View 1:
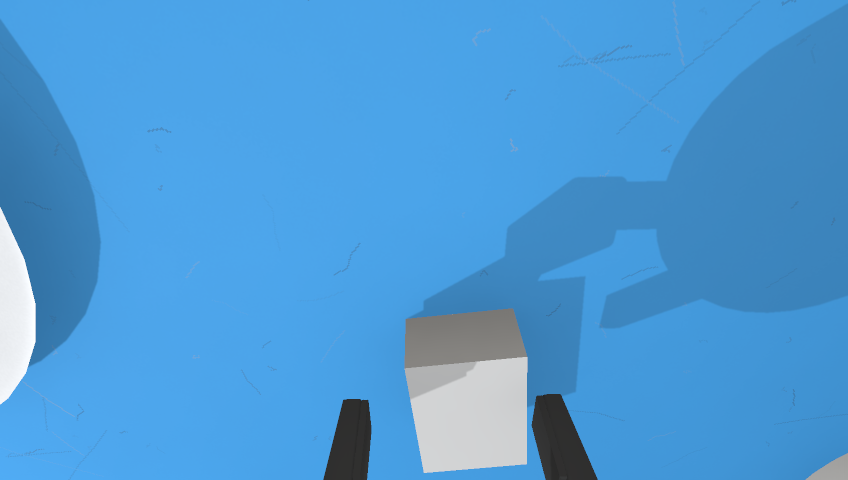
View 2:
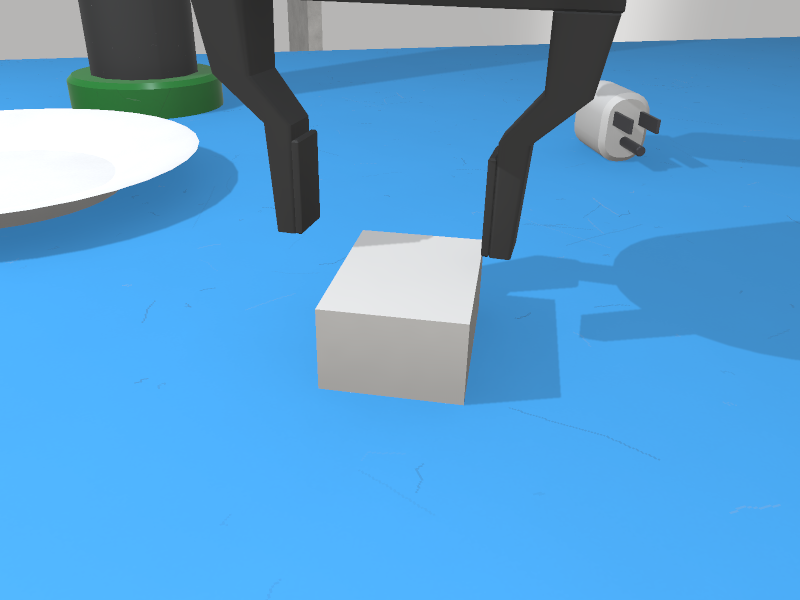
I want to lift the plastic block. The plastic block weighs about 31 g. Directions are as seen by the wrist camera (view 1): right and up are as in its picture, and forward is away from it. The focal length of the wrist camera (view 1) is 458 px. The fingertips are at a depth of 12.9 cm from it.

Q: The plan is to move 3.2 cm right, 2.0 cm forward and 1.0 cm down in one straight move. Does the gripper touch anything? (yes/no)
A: yes

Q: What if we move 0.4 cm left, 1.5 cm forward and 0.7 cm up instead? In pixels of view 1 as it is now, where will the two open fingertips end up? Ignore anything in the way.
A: (364, 375) and (510, 371)

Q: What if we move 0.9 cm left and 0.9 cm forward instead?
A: (343, 402) and (495, 398)

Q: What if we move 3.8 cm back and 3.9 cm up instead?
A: (347, 289) and (578, 283)

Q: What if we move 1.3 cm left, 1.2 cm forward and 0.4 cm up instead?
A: (332, 386) and (481, 382)
